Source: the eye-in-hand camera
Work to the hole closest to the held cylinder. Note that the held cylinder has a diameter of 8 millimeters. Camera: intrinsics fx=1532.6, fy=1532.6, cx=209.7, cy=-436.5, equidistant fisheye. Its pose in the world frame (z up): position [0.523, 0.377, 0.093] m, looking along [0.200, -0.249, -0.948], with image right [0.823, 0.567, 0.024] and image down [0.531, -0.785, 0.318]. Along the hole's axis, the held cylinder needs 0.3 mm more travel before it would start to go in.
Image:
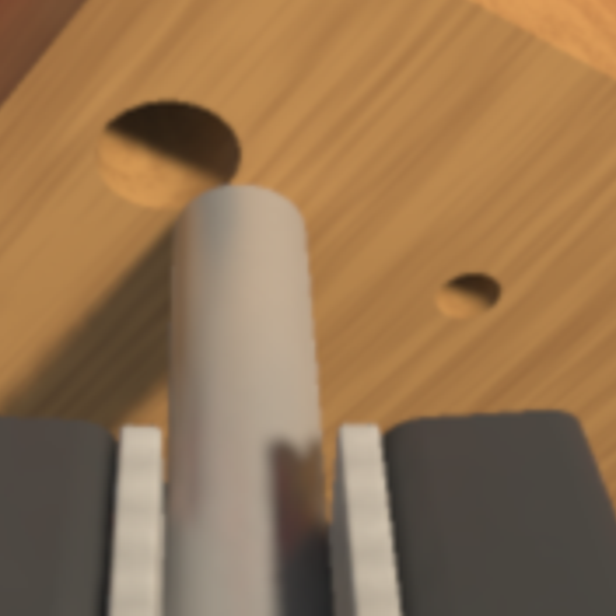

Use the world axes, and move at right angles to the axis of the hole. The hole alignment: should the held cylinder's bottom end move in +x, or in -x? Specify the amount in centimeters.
0.7 cm -x

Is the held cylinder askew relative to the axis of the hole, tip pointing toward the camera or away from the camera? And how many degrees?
2.5° away

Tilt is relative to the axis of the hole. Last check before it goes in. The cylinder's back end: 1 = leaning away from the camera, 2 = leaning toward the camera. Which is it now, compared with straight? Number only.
2

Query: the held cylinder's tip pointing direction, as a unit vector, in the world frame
[0.04, -0.02, -1.00]

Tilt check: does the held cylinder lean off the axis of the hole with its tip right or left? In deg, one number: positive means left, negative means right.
-1.3

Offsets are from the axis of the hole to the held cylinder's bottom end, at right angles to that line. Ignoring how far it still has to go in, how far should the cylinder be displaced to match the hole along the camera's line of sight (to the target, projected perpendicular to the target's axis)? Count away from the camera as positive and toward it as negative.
-6 mm

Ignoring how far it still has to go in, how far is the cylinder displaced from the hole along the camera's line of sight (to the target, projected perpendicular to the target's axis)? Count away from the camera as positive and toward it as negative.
+6 mm

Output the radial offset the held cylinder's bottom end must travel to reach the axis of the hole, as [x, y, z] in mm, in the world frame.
[-7.0, 2.7, 0.0]

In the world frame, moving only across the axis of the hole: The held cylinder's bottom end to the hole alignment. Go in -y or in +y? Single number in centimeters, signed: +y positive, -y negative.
0.3

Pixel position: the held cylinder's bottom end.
(239, 234)

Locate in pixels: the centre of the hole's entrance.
(167, 156)

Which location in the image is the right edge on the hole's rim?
(241, 153)

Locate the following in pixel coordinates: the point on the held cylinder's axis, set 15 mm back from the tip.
(243, 413)

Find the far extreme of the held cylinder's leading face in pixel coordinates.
(240, 281)

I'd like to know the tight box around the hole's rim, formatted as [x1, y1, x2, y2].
[94, 100, 241, 208]

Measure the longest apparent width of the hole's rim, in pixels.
147

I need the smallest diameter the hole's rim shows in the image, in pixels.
108

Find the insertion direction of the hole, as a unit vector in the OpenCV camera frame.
[-0.02, -0.32, 0.95]

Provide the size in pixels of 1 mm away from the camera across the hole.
12.7

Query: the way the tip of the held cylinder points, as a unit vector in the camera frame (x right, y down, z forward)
[0.00, -0.28, 0.96]

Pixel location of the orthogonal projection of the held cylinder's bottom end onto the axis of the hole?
(168, 159)

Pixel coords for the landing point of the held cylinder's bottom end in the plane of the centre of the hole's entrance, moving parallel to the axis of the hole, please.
(239, 230)
